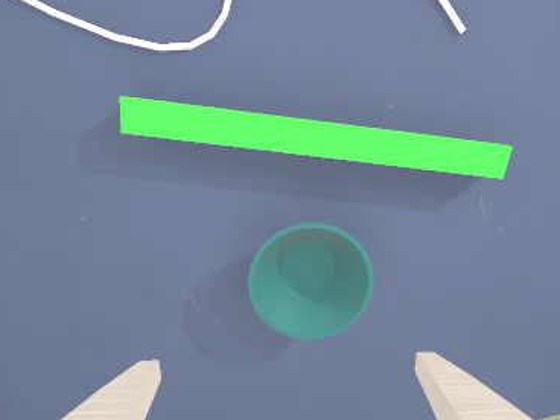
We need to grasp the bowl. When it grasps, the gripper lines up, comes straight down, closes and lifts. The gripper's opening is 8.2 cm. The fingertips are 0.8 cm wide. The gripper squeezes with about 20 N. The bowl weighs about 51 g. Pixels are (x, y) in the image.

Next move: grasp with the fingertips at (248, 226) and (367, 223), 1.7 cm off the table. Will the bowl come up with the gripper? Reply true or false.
false
